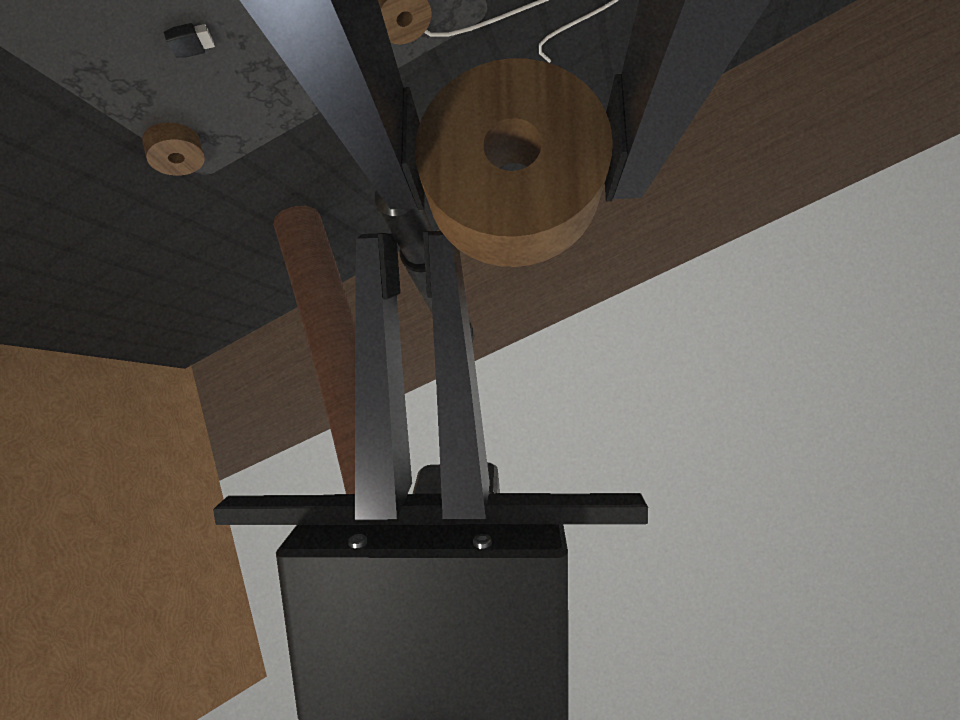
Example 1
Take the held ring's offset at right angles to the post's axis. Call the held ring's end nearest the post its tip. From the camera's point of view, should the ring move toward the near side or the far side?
Toward the far side.
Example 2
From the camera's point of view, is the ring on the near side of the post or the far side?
The near side.
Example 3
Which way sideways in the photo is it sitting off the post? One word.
right
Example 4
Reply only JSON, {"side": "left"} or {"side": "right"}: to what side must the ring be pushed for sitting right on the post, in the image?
{"side": "left"}
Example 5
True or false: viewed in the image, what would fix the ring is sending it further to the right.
False
